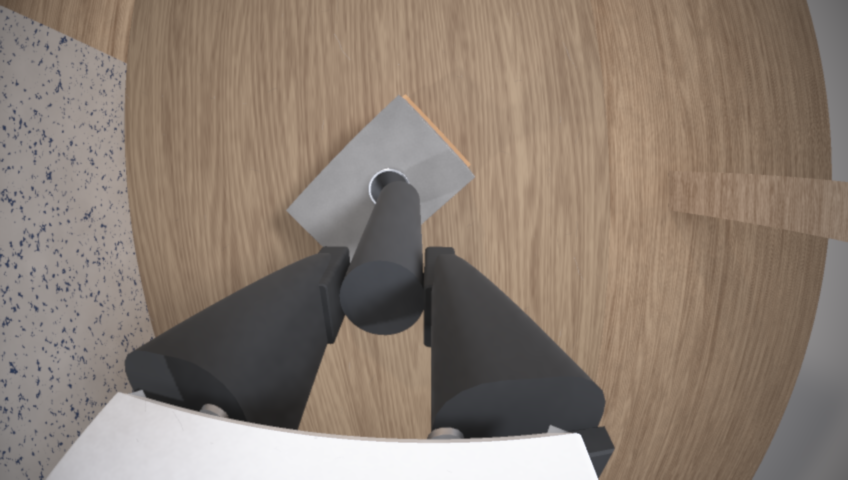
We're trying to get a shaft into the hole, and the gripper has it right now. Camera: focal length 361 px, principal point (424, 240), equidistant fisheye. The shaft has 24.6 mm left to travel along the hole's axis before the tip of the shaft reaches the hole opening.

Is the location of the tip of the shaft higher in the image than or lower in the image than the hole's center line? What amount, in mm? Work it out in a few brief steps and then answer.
Tip at (399, 201), hole at (389, 189)
Gap along the axis ≈ 24.6 mm
Pushed straight in, it lands at (402, 193)
Its miss has a component of 3.4 px toward the bottom of the picture
Scale that way ≈ 1.41 px/mm
Offset = 3.4 / 1.41 = 2.4 mm
Final answer: Lower, 2.4 mm

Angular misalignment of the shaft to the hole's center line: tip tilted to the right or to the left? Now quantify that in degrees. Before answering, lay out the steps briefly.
Tip at (399, 201)
50 mm back along its center line: (394, 225)
If it were straight, that would be at (391, 225)
The difference has a component of 3.8 px to the right
At about 2.0 px/mm, that's 3.8 / 2.0 = 1.9 mm
Its rear end leans asin(1.9 / 50) = 2° that way, so its tip points to the left
Final answer: Left, 2°
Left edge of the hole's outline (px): (370, 189)
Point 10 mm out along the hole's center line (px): (387, 192)
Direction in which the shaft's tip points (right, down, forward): [-0.02, -0.34, 0.94]
